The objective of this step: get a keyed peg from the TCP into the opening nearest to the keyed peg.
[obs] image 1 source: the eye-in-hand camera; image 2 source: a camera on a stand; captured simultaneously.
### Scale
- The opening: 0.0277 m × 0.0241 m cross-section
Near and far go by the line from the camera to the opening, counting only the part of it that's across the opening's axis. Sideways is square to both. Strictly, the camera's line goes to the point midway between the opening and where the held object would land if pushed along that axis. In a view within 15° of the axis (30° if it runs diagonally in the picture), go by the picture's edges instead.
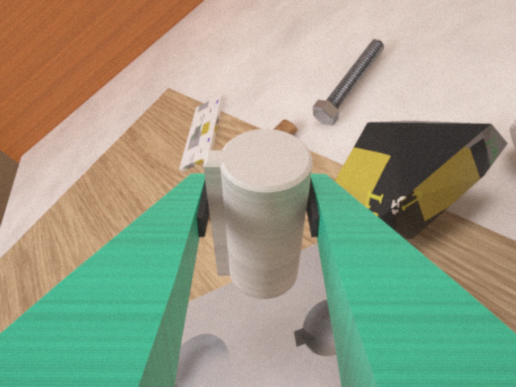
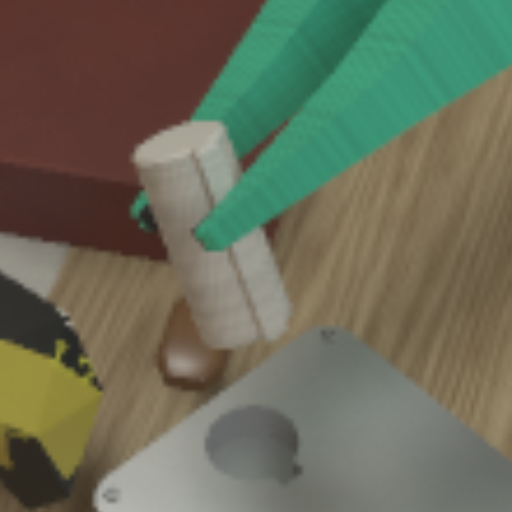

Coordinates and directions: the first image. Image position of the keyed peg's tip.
(263, 269)

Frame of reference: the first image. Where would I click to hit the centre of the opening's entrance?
(328, 326)

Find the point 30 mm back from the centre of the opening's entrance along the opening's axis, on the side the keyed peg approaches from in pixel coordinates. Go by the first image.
(293, 293)

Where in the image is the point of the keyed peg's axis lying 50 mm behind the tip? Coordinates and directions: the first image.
(265, 158)

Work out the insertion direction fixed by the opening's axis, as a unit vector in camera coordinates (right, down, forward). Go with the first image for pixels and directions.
[0.54, 0.58, 0.61]

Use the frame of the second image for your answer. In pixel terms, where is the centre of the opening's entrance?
(252, 442)

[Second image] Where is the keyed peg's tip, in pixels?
(248, 327)

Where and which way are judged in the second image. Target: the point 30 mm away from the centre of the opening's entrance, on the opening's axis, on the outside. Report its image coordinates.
(248, 369)

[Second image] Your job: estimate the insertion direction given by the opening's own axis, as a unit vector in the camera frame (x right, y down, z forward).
[-0.03, 0.70, 0.72]

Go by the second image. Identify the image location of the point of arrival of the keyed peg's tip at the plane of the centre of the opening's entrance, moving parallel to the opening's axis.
(254, 447)

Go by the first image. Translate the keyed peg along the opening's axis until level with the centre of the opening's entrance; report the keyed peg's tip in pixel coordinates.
(325, 326)

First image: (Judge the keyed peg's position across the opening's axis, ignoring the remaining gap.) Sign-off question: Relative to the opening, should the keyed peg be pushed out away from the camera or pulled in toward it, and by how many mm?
In toward the camera, 1.3 mm

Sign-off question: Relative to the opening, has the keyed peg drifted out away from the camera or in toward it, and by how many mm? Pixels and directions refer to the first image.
Out away from the camera, 1.3 mm

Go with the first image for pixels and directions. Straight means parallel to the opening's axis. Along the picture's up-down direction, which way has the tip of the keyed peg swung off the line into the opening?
Downward

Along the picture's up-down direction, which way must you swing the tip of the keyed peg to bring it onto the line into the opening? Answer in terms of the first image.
Upward

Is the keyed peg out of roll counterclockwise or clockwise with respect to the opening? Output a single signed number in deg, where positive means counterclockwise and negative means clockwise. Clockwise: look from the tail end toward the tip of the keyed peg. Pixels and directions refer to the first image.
-6

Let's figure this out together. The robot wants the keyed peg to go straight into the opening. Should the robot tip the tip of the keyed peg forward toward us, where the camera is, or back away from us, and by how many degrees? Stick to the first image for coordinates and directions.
Forward toward us, 22 degrees.

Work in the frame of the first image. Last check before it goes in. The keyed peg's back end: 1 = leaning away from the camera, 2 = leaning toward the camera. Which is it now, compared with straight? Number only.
2

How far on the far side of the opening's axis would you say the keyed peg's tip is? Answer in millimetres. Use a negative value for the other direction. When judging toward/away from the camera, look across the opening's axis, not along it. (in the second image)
-1.5

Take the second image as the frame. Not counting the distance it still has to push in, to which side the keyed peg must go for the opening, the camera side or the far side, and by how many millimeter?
To the far side, 1.5 mm.

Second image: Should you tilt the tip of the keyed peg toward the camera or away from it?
away

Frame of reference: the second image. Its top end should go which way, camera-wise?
Toward the camera.
